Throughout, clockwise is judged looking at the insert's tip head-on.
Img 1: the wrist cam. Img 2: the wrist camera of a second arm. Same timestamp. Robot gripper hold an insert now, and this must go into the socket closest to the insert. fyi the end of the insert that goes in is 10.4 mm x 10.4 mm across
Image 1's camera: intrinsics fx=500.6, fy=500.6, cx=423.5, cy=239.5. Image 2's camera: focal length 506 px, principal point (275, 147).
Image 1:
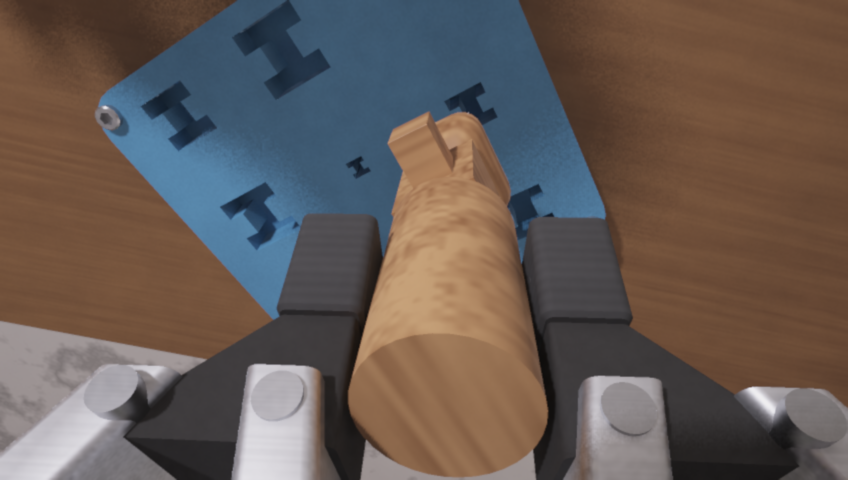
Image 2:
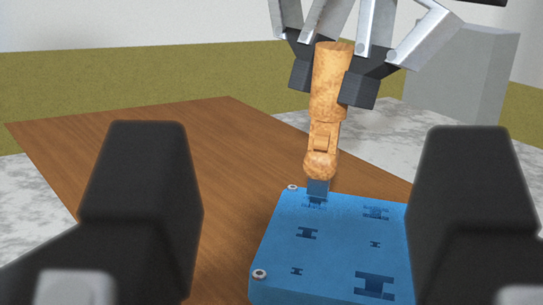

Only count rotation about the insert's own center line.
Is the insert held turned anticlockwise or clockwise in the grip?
clockwise

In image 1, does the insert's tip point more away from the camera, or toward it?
away

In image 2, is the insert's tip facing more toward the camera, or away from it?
away
